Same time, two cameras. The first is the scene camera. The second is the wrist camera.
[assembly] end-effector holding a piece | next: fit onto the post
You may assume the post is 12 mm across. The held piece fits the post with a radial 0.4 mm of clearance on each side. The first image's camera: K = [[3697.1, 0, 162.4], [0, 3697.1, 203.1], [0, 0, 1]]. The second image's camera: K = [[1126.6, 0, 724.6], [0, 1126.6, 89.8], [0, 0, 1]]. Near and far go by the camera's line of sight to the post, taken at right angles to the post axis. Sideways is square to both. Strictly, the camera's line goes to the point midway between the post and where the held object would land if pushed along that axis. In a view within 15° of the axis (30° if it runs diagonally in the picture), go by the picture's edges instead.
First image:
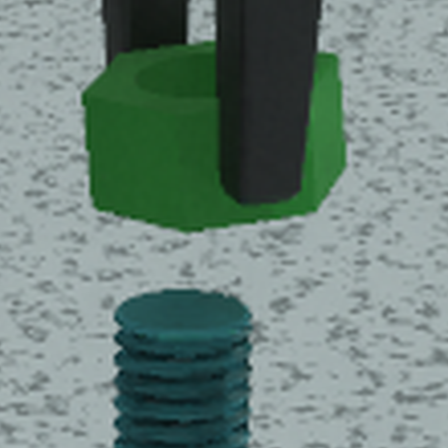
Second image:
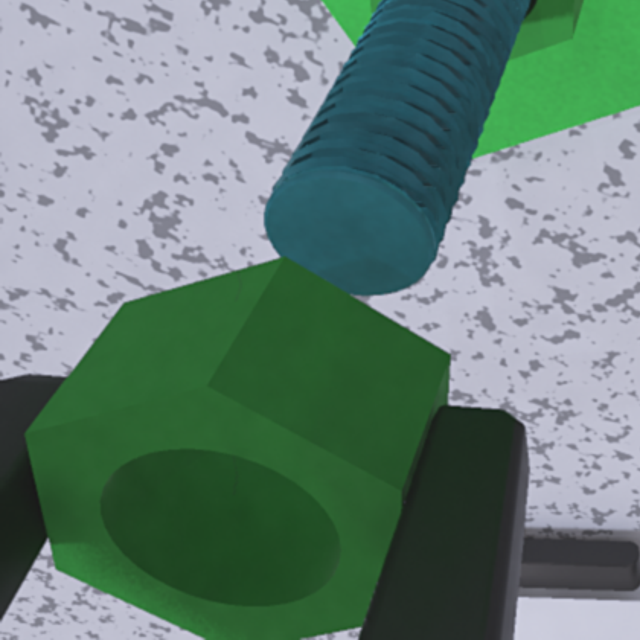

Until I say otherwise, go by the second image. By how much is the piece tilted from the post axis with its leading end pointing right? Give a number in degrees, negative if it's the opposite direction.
2

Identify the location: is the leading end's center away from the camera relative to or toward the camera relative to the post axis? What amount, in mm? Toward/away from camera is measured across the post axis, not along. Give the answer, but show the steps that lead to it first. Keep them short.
The second image: leading end at (293, 391), post at (347, 239)
The first image: leading end at (220, 190), post at (183, 309)
Let g be the gap along the axis, d the offset away from the second image's camera, and s the offset to the right in the second image
s ≈ 0.9 mm
In the second image it looks 9.6 mm out along the axis: 0.74 g + 0.67 d = 9.6
In the first image it looks 3.0 mm across the axis (right is positive): 1.0 d + 0.06 s = 3.0
Solving: g = 10.3 mm, d = 2.9 mm
=> 2.9 mm away
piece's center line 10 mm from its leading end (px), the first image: (211, 76)
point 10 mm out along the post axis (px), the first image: (184, 195)
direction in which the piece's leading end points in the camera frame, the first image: [0.08, 0.94, 0.32]
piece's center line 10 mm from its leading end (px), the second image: (223, 528)
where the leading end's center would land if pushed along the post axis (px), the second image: (347, 271)
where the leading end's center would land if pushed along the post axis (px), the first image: (218, 307)

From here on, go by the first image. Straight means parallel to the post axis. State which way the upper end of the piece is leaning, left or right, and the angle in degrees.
Left, 5 degrees

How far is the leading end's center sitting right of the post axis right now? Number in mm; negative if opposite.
3.0

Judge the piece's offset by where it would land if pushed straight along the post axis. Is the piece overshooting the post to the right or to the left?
right
